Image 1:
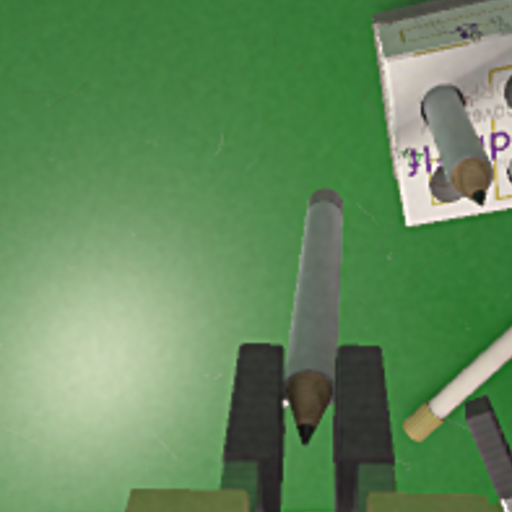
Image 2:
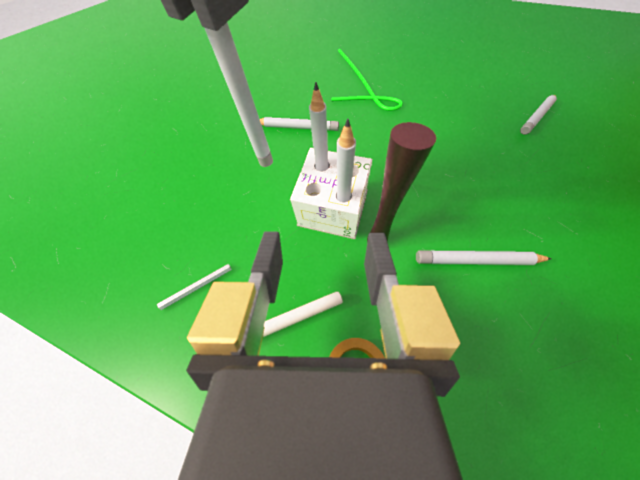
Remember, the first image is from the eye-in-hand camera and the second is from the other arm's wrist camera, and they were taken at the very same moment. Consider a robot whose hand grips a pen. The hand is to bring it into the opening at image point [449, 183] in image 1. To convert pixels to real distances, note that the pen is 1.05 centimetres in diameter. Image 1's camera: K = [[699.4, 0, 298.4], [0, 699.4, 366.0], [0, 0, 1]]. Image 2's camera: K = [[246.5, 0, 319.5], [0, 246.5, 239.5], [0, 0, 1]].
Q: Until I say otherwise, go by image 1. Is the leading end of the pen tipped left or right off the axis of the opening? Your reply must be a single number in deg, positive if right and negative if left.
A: 1
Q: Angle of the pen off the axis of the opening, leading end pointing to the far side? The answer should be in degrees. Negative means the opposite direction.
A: 2
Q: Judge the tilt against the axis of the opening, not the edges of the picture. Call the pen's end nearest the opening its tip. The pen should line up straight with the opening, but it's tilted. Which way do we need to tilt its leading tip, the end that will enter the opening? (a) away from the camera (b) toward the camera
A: b
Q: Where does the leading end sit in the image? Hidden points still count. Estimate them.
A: [325, 204]
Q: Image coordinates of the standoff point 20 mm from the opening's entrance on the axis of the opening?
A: [459, 211]
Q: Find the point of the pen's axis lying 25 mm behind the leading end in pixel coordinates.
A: [322, 240]
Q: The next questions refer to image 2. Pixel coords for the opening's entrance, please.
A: [313, 189]
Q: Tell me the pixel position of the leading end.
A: [266, 162]
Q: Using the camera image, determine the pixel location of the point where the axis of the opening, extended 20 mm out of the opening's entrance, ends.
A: [311, 172]
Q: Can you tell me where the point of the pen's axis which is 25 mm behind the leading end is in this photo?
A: [256, 135]
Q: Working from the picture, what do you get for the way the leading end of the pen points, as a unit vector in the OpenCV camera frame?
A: [0.07, 0.43, 0.90]
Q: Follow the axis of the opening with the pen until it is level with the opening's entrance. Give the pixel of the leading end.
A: [270, 173]
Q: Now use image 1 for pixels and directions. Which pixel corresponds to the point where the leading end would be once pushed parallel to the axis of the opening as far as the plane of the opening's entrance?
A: [325, 186]
